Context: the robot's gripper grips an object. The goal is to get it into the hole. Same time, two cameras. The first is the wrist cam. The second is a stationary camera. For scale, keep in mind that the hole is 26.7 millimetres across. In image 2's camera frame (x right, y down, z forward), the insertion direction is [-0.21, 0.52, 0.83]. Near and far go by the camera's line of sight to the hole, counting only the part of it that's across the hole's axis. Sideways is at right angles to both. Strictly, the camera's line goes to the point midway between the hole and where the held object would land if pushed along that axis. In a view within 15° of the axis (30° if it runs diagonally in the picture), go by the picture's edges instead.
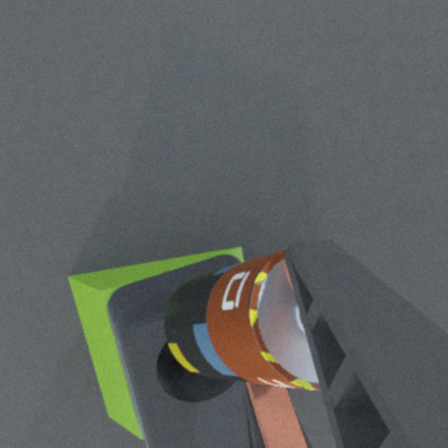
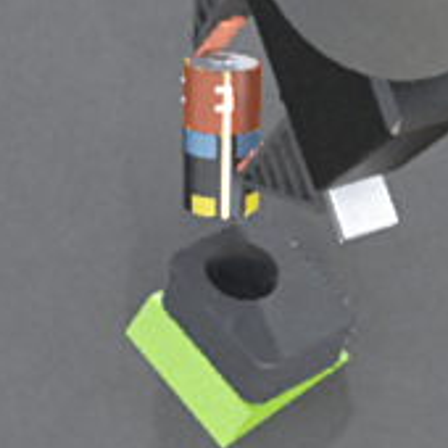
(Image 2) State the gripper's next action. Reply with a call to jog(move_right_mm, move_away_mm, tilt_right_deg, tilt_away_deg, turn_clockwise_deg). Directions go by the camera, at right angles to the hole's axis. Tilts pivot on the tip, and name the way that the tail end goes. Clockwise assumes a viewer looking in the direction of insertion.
jog(13.8, -14.2, 15, -28, 0)
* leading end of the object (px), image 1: [211, 324]
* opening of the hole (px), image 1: [201, 362]
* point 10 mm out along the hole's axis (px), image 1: [213, 383]
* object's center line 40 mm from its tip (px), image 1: [288, 318]
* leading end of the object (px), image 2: [220, 205]
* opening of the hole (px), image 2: [242, 270]
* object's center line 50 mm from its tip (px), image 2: [222, 62]
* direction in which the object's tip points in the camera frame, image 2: [-0.03, 0.88, 0.46]
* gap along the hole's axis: 12.8 mm
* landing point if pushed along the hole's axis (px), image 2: [213, 229]
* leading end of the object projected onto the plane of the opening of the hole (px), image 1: [195, 301]
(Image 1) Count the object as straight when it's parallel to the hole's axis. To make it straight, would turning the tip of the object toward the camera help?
Yes
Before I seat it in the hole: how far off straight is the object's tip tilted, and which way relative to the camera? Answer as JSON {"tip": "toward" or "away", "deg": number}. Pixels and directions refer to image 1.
{"tip": "away", "deg": 25.8}
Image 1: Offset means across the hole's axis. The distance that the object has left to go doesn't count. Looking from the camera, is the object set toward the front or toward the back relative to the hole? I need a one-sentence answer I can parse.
It is set toward the front.
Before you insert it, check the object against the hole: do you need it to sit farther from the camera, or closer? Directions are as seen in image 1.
Farther
